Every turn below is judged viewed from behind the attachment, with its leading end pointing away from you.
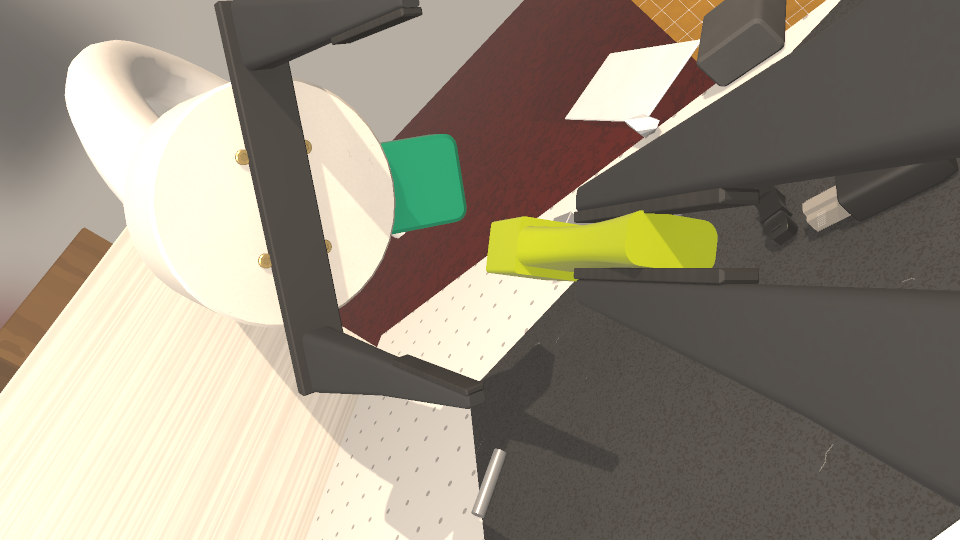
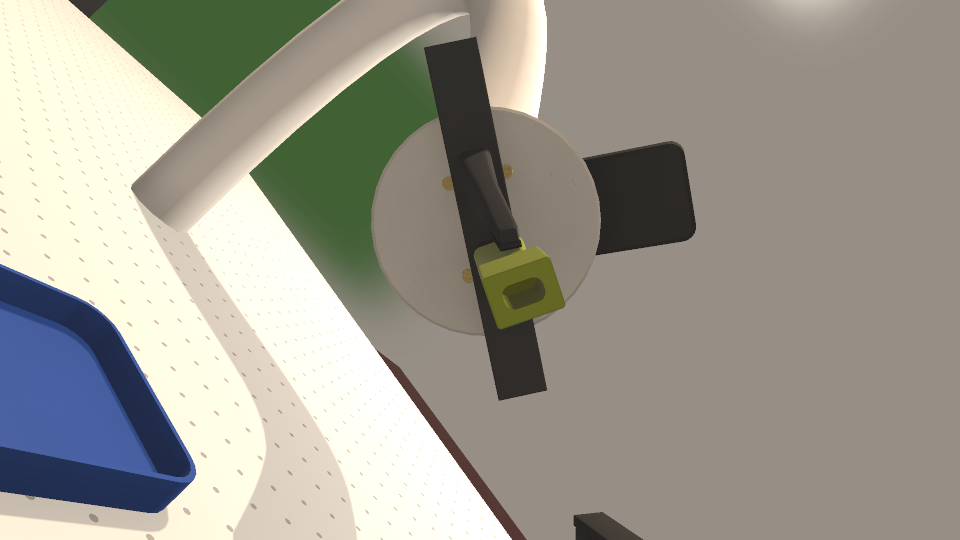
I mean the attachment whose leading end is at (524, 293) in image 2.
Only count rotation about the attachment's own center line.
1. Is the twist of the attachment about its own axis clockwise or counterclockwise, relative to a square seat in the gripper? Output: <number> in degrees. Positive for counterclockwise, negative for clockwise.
-7
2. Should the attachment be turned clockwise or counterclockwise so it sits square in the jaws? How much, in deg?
7 degrees counterclockwise
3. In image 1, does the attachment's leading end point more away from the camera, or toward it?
Away
